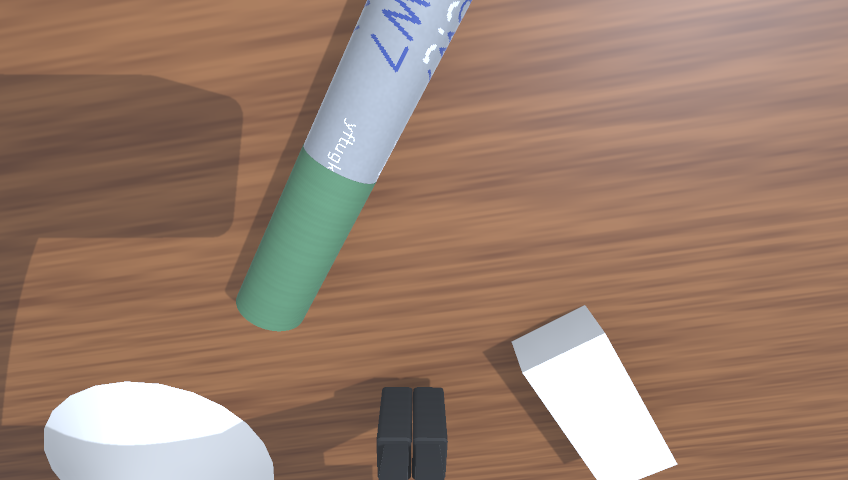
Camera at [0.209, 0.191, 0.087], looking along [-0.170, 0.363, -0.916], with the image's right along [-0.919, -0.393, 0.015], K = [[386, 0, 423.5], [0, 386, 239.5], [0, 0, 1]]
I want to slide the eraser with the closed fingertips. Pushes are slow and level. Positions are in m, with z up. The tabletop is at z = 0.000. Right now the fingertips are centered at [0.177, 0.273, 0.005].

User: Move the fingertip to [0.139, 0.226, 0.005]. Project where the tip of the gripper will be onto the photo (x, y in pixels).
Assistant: [616, 321]

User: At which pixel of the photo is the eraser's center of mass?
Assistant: [595, 404]

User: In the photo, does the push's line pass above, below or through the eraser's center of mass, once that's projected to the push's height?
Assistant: Above it

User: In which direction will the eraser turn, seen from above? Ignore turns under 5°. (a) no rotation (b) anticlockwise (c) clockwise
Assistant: c
